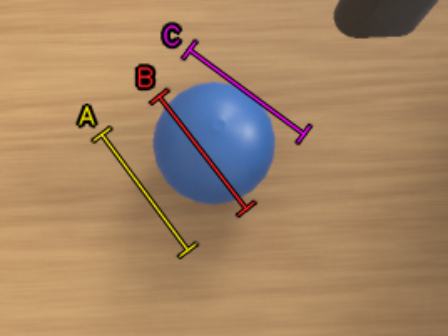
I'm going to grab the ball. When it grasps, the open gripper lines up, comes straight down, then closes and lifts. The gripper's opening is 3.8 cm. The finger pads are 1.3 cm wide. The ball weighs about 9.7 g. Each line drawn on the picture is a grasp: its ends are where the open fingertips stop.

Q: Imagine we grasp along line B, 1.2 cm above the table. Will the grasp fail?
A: No.
